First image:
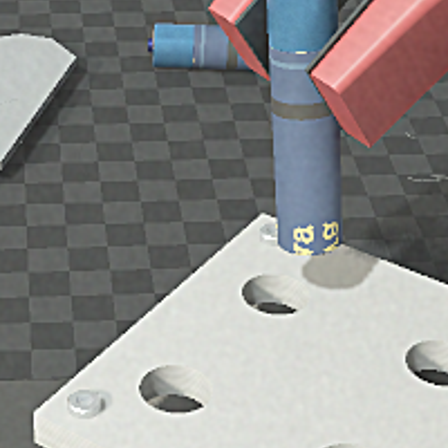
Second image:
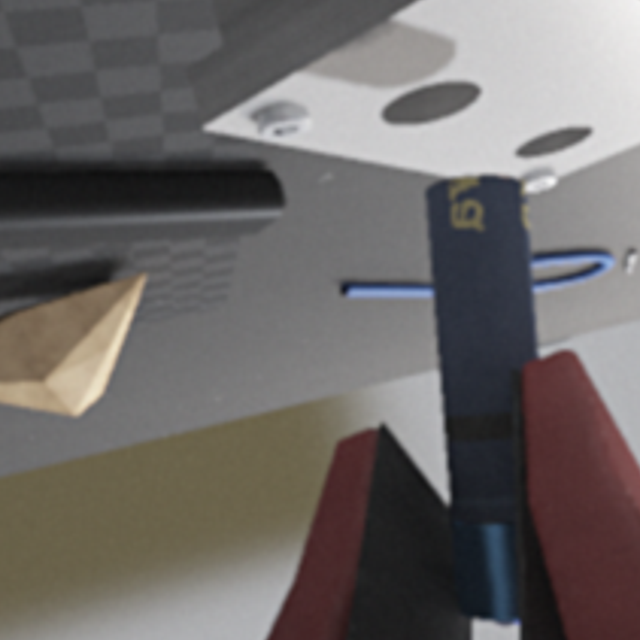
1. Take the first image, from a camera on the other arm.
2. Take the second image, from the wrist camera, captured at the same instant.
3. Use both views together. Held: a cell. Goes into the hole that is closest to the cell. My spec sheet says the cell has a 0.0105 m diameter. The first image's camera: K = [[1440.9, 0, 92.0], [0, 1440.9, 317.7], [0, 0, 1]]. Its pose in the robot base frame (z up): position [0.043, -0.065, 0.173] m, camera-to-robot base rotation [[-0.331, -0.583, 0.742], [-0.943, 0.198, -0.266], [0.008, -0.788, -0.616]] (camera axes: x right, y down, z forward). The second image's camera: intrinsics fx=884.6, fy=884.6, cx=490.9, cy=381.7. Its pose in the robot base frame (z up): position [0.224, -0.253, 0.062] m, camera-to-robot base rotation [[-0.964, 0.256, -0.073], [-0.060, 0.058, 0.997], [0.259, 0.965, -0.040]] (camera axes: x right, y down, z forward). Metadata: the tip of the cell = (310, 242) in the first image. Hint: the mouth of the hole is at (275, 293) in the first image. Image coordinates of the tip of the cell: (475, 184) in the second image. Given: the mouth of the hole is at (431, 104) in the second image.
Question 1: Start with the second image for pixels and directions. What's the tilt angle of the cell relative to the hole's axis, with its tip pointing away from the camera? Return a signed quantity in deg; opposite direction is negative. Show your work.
If it were straight, the cell would be seen about 75° from end-on
It's seen about 77° from end-on
Its back end leans 77 - 75 = 2° further from the camera, so its tip points nearer to the camera
Answer: -2
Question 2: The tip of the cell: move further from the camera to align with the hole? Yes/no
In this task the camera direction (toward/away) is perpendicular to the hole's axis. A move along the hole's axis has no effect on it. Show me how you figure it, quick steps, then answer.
The second image: tip at (475, 184), hole at (431, 104)
The first image: tip at (310, 242), hole at (275, 293)
Let g be the gap along the axis, d the offset away from the second image's camera, and s the offset to the right in the second image
s ≈ 2.3 mm
In the second image it looks 8.7 mm out along the axis: 0.94 g + 0.34 d = 8.7
In the first image it looks 4.7 mm across the axis (right is positive): -0.82 d + 0.57 s = 4.7
Solving: g = 10.8 mm, d = -4.1 mm
Answer: yes
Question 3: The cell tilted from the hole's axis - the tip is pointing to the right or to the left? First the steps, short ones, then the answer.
Tip at (475, 184)
30 mm back along its center line: (497, 474)
If it were straight, that would be at (551, 465)
The difference has a component of 54.0 px to the left
At about 9.74 px/mm, that's 54.0 / 9.74 = 5.5 mm
Its back end leans asin(5.5 / 30) = 11° that way, so its tip points to the right
Answer: right
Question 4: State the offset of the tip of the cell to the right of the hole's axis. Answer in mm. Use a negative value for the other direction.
+2.3
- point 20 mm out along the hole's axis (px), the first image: (286, 194)
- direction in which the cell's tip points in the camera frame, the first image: [0.10, 0.87, 0.49]
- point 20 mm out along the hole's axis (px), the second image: (478, 281)
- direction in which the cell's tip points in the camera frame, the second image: [-0.08, -1.00, 0.00]
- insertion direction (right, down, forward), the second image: [-0.26, -0.96, 0.04]
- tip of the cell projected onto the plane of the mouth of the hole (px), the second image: (448, 84)
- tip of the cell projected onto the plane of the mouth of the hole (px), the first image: (303, 295)
